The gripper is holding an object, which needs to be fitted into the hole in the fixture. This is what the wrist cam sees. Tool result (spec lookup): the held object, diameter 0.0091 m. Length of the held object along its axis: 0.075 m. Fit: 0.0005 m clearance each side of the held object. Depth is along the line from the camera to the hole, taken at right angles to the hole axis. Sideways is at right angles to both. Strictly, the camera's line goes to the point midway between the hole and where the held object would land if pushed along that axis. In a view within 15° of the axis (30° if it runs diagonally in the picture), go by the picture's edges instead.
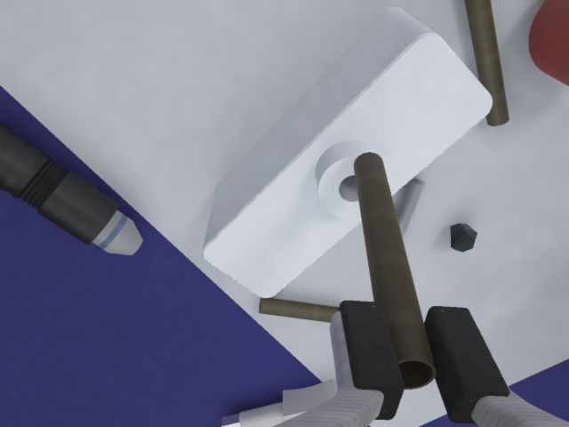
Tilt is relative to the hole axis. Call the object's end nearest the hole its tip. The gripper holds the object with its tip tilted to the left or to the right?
The tip is tilted to the right.
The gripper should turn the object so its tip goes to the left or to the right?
So the tip goes to the left.
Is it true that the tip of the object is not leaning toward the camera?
No
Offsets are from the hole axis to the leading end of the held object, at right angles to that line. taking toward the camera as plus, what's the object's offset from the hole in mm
+10.2 mm
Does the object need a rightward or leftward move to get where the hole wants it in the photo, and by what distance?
Leftward, 6.7 mm
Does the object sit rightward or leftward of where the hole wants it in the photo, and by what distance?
Rightward, 6.7 mm
